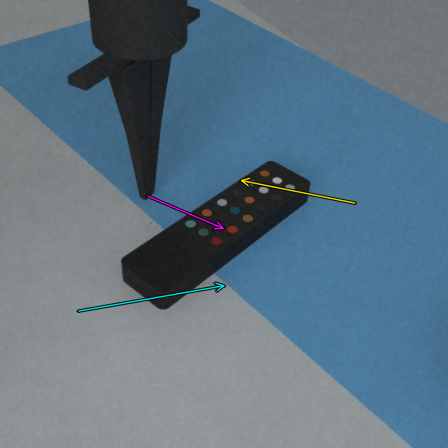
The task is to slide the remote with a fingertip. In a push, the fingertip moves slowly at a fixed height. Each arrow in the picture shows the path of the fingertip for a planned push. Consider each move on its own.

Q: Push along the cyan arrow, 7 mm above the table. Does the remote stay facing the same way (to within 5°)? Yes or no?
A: No

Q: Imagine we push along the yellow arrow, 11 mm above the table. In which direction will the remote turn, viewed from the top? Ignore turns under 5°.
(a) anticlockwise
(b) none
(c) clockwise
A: a

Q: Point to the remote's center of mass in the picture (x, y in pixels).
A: (222, 227)
